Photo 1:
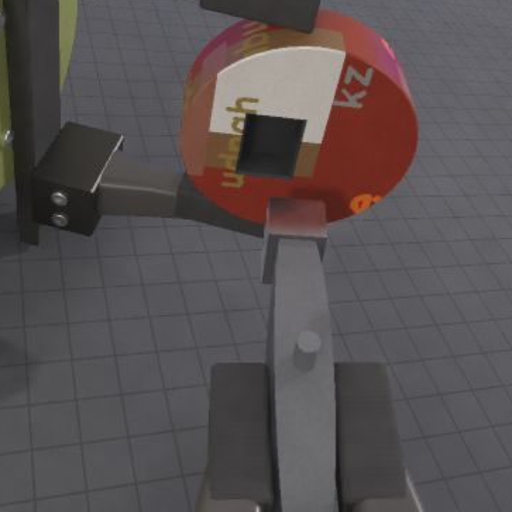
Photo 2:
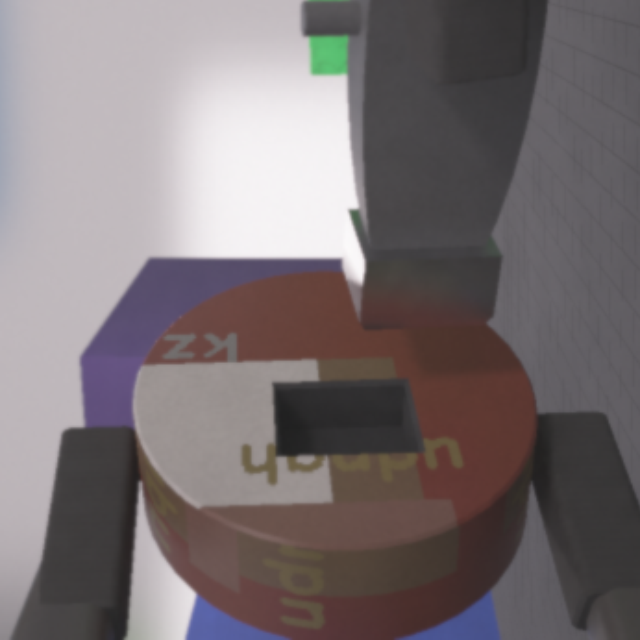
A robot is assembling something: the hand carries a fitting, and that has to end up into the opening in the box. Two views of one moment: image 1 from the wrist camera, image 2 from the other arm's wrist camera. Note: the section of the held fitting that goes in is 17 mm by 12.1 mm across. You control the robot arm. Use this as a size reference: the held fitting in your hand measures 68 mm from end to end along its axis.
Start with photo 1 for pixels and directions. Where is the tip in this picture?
(292, 221)
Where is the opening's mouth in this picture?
(269, 148)
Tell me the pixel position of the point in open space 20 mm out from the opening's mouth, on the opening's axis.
(272, 211)
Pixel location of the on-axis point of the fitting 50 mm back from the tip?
(299, 446)
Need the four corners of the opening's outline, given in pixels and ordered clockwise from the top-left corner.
(248, 115), (303, 121), (289, 178), (237, 172)
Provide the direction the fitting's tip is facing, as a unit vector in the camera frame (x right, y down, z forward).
[0.03, -0.65, 0.76]
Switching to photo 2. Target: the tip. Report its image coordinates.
(414, 301)
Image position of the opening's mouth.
(345, 415)
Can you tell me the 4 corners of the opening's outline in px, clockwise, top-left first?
(277, 385), (404, 381), (420, 448), (280, 453)
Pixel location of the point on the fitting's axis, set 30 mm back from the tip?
(435, 93)
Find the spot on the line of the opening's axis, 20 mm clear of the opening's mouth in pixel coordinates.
(346, 288)
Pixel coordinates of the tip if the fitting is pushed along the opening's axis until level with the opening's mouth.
(410, 380)
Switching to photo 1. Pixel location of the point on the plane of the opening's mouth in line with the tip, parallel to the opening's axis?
(289, 180)
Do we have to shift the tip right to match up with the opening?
no
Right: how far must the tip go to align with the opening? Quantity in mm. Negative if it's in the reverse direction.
-4.1
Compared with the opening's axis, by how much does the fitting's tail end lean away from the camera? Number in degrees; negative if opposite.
+2
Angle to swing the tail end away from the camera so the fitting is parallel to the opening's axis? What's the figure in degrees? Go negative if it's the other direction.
-2
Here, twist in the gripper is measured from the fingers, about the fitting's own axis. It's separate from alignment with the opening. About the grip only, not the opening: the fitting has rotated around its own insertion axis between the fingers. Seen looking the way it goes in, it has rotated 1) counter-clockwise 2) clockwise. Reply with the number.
2
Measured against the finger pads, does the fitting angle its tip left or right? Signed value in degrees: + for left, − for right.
-2
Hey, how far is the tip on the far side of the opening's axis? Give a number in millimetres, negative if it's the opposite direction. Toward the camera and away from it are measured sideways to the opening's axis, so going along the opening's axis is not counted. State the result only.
+10.7
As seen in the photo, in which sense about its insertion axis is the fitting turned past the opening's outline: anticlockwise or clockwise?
anticlockwise
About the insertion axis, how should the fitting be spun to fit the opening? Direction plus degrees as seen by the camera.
CW 4°
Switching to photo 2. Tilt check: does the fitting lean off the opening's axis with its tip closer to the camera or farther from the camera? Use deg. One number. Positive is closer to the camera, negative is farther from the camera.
-1
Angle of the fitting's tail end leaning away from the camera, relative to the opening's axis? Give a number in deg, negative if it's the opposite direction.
-1
